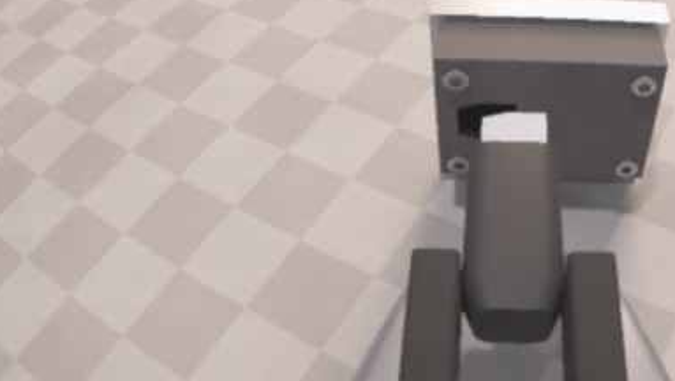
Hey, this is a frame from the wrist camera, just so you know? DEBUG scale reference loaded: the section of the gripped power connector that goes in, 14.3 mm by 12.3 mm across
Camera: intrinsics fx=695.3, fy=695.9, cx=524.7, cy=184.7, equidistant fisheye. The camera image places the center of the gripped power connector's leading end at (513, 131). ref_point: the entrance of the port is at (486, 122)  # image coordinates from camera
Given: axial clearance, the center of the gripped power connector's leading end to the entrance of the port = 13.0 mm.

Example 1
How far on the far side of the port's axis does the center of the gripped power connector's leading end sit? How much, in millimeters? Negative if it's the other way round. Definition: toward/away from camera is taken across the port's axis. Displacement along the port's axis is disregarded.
-9.4
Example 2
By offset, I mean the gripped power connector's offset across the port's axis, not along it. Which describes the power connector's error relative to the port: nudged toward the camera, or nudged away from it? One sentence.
It's nudged toward the camera.
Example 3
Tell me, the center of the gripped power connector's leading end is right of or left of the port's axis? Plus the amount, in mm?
right, 6.6 mm
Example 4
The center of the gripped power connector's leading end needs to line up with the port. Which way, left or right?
left
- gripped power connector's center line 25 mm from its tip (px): (512, 215)
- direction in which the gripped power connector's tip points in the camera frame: [-0.01, -0.75, 0.66]
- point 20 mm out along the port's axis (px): (484, 180)
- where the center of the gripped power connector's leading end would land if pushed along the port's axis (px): (513, 95)
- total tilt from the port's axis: 0°
